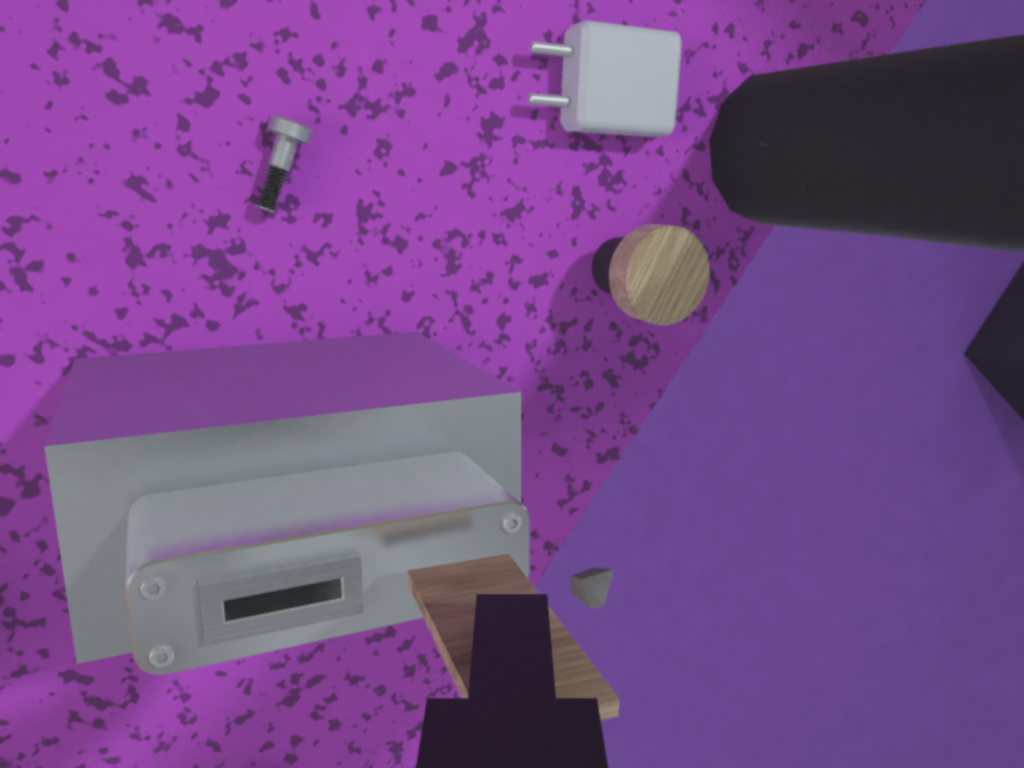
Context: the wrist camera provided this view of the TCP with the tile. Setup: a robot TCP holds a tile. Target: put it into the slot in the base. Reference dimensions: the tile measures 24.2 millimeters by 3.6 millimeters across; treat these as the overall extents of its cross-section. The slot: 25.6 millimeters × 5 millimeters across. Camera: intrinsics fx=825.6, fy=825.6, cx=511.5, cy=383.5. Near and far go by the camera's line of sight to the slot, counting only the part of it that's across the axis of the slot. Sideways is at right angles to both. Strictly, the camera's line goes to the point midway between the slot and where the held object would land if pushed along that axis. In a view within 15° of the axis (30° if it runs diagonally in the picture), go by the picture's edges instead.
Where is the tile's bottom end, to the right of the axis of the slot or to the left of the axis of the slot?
Right
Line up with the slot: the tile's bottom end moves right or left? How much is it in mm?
36.6 mm left
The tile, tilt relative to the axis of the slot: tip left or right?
Right
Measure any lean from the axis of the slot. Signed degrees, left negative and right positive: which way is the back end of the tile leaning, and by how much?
-4°
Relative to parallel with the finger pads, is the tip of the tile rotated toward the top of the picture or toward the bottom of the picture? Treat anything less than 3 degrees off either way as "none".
none
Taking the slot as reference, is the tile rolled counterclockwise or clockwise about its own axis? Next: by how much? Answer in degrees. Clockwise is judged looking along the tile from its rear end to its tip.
0 degrees
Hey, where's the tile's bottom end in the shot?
[459, 568]
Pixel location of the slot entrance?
[284, 600]
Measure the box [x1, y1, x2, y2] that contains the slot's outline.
[223, 579, 342, 622]
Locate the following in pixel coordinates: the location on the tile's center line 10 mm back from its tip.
[471, 589]
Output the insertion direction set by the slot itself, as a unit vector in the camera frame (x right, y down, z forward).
[-0.40, -0.23, 0.89]
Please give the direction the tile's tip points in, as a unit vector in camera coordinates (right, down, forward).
[-0.34, -0.25, 0.91]
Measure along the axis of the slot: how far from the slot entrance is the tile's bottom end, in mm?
8.5 mm
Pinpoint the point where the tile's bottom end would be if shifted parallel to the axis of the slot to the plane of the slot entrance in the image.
[446, 553]
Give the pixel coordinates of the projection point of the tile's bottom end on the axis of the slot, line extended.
[291, 618]
